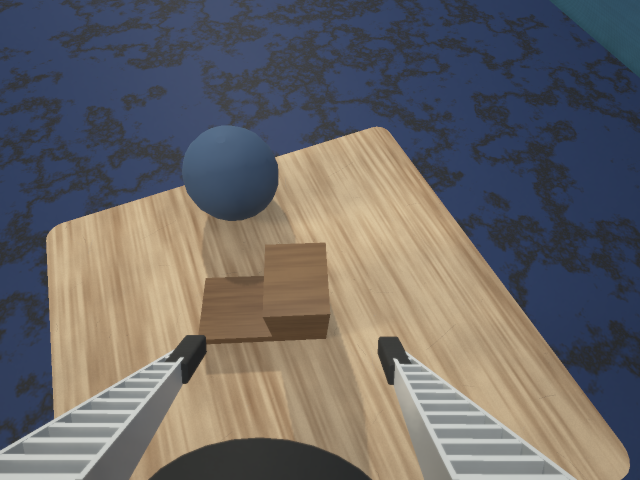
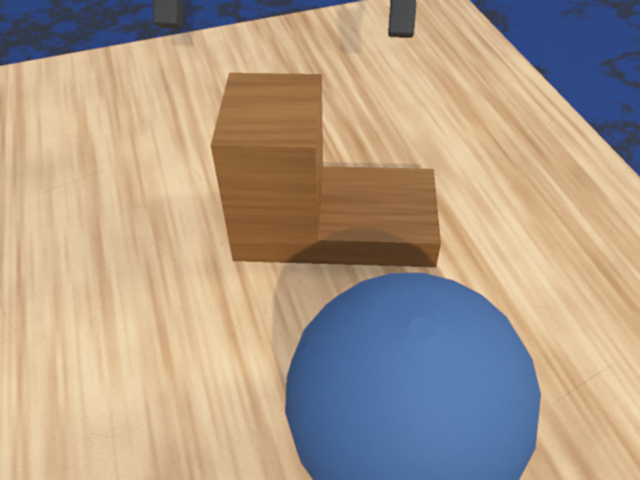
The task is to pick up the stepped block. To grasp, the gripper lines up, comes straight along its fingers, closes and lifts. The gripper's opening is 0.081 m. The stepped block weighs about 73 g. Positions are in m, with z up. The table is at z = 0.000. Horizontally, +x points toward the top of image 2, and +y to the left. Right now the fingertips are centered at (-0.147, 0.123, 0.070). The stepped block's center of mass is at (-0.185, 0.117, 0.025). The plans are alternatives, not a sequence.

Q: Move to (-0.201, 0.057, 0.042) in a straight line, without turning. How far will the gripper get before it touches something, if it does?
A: About 0.031 m

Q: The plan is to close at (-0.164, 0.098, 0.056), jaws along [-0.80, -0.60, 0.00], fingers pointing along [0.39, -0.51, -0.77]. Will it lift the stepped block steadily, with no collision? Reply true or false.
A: false

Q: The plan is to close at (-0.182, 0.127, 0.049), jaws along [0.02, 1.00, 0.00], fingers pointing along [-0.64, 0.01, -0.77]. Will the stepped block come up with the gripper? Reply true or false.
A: true
